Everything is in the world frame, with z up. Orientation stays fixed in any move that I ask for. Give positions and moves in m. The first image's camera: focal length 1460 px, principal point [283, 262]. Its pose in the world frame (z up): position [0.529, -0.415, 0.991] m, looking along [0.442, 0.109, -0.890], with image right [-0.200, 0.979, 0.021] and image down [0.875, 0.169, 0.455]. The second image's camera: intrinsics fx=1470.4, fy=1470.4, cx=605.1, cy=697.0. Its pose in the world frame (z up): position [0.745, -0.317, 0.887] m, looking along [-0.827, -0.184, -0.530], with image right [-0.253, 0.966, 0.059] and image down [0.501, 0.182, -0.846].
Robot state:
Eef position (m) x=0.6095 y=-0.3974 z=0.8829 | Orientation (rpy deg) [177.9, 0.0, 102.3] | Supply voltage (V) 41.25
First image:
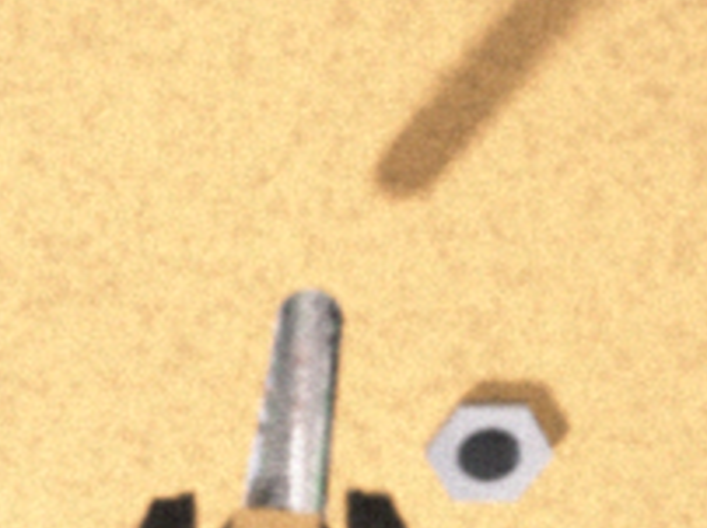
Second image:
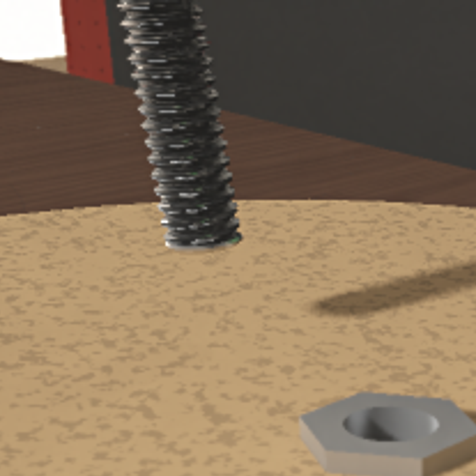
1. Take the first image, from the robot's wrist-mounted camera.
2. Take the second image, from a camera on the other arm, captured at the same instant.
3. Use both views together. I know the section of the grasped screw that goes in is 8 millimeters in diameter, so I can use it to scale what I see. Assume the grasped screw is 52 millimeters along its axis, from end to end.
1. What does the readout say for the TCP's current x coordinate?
0.6095 m
